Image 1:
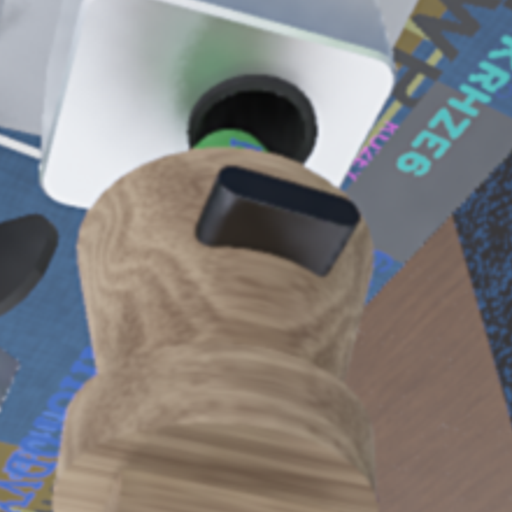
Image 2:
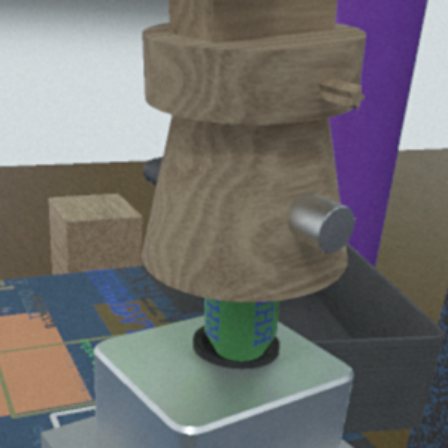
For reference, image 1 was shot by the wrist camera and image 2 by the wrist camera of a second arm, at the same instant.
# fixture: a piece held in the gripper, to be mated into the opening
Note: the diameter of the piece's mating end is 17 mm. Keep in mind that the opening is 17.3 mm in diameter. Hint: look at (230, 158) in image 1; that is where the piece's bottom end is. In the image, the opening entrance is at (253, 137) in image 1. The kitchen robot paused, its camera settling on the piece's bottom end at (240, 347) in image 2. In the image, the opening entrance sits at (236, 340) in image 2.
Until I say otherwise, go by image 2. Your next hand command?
Swing the piece's rear end 3° right and 4° to the far side, pivoting on its tip. Move the piece 1.0 mm left and 5.1 mm to the far side. Then guide it straight in.
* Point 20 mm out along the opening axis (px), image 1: (263, 222)
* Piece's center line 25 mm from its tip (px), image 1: (225, 267)
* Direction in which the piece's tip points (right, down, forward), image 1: [0.01, -0.79, 0.61]
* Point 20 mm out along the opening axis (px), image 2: (243, 263)
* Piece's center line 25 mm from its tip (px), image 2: (244, 250)
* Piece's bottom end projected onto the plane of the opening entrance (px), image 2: (239, 350)
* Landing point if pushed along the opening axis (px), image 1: (230, 155)
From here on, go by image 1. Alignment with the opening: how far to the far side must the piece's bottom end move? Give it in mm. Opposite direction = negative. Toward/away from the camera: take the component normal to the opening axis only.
-3.1
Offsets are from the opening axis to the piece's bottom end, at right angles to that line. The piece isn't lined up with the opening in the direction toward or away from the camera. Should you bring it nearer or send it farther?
Nearer
